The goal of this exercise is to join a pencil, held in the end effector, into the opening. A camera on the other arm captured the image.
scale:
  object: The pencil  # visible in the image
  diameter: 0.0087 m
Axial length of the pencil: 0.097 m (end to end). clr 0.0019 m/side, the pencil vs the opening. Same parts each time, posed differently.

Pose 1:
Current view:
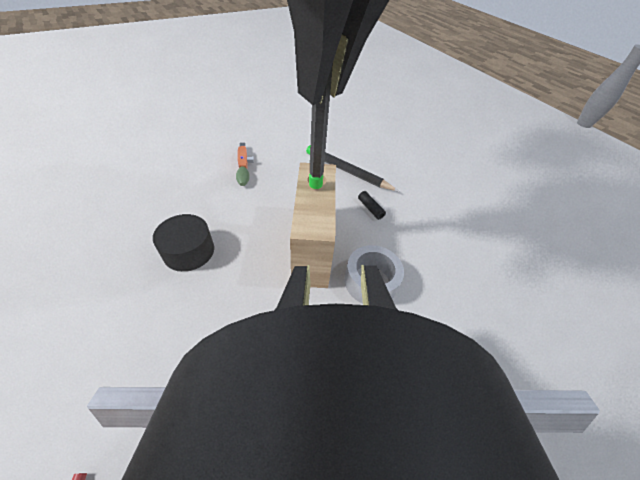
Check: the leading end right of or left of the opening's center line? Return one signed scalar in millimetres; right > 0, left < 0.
-0.6

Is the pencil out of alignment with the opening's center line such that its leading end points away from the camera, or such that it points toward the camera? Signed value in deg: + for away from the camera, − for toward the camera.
0.9

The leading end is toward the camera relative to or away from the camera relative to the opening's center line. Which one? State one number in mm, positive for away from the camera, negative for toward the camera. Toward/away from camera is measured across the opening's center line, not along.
-7.3

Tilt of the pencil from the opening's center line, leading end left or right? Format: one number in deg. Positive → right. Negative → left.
0.0
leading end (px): (315, 185)
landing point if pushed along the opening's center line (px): (315, 187)
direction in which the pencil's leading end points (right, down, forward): [-0.07, 0.63, 0.77]

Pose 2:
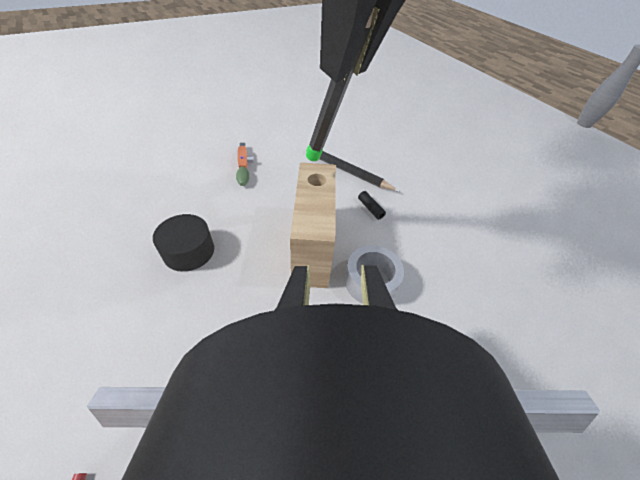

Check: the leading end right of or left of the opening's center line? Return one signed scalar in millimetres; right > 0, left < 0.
-3.8

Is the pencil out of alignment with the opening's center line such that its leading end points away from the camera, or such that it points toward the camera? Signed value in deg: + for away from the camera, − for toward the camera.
11.6

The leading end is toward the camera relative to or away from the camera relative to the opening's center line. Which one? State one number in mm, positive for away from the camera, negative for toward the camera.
2.7

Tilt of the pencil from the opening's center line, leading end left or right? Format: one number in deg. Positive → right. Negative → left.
-12.4
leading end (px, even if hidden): (312, 157)
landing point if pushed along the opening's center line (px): (311, 176)
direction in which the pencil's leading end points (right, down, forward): [-0.28, 0.45, 0.85]

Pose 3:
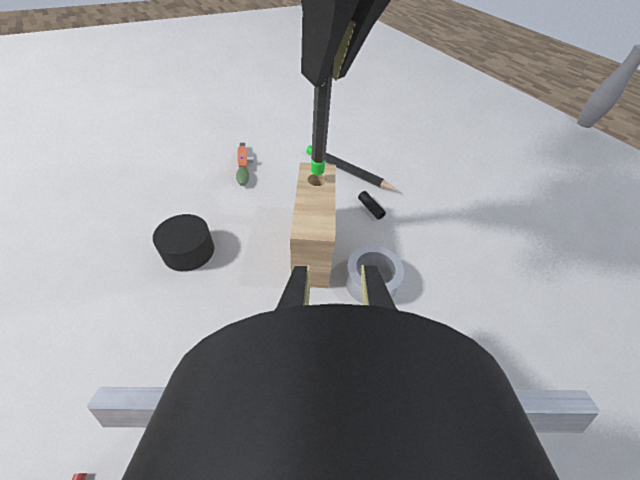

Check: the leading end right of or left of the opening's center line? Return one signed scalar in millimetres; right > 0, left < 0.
0.0

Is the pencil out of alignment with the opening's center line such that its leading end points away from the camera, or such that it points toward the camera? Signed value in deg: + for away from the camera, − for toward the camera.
0.0

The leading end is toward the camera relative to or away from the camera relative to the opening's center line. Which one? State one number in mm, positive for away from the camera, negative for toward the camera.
0.0

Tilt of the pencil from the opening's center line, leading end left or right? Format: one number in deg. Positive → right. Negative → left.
0.0
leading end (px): (317, 171)
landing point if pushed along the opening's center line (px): (317, 179)
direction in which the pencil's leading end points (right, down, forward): [-0.07, 0.64, 0.76]

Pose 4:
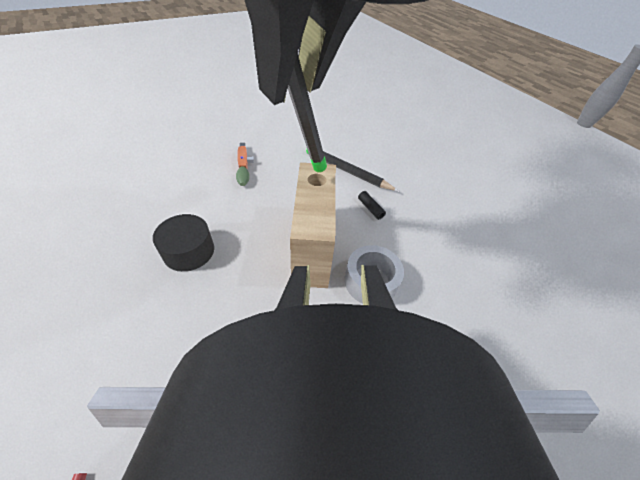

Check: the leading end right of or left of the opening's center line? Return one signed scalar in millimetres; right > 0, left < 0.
1.6

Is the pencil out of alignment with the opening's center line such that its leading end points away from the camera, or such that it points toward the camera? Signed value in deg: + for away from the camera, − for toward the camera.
15.3

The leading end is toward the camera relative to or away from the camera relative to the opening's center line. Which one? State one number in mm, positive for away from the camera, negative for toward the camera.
-1.5

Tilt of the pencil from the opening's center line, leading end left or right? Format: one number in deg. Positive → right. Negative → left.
13.0
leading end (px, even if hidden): (320, 167)
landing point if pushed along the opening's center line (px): (319, 181)
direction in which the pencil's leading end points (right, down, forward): [0.16, 0.42, 0.89]

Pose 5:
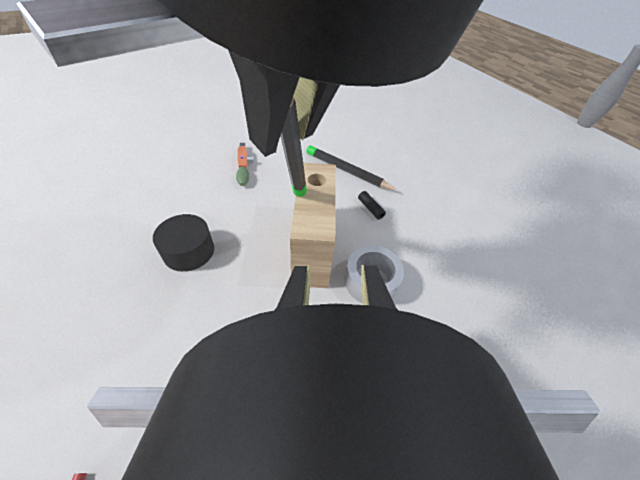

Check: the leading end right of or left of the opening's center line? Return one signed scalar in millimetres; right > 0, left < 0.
-10.5

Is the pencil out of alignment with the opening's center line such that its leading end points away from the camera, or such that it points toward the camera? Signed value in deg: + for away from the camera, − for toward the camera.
24.2

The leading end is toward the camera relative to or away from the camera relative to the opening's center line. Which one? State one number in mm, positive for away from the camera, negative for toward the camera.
-13.1

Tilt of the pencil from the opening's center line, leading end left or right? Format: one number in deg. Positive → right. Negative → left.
3.6
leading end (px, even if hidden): (299, 190)
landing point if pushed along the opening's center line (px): (299, 192)
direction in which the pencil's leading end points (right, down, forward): [-0.01, 0.27, 0.96]

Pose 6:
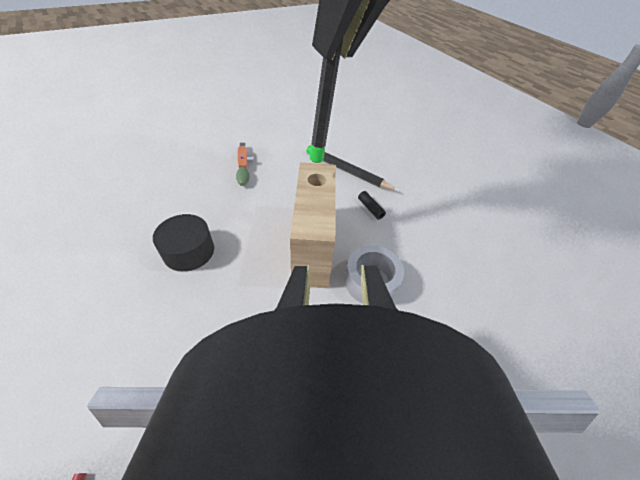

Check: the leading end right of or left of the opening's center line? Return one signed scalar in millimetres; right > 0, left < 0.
-1.3

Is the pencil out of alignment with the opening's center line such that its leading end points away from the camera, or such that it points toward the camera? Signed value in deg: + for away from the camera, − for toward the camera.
-14.6

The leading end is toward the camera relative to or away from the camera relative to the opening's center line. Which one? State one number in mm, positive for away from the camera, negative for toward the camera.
1.3

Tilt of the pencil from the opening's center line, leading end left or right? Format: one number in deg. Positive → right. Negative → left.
-4.8
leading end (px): (316, 160)
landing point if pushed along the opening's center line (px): (315, 178)
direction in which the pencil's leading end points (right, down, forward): [-0.16, 0.81, 0.57]

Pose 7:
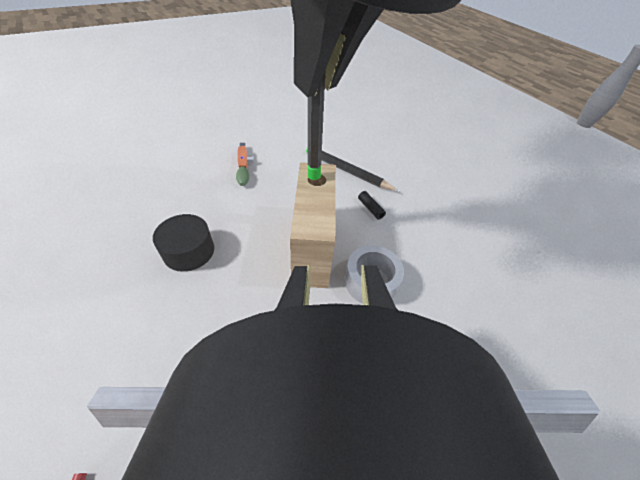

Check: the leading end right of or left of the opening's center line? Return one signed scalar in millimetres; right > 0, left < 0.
-2.0

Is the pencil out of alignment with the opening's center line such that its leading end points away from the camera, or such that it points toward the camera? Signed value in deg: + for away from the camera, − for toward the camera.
0.5

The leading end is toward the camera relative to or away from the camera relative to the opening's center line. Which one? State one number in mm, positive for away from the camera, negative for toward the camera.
2.0

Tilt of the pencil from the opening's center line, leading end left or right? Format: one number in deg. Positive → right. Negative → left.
1.4
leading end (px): (314, 176)
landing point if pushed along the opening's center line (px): (314, 177)
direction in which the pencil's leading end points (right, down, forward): [-0.05, 0.64, 0.77]

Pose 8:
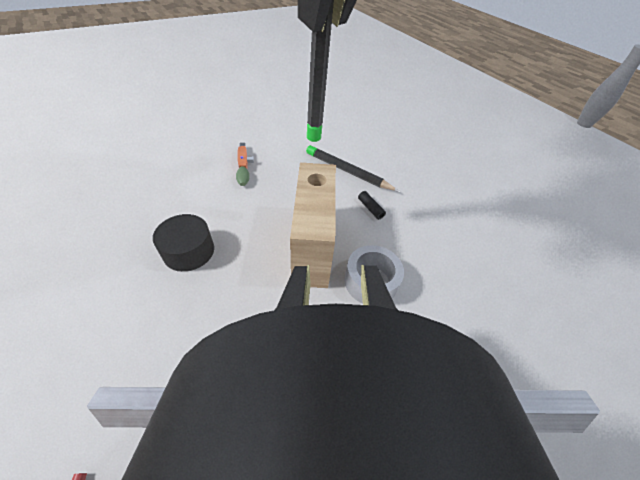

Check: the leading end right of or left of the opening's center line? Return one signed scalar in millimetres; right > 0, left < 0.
-3.4

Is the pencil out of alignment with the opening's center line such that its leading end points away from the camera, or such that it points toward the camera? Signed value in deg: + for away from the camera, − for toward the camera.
-1.0

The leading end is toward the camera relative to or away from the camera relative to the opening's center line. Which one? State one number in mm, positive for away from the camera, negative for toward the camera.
3.2

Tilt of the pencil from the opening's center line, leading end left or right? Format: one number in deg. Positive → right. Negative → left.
-1.1
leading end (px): (313, 138)
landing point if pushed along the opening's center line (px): (312, 176)
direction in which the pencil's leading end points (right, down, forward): [-0.09, 0.65, 0.75]
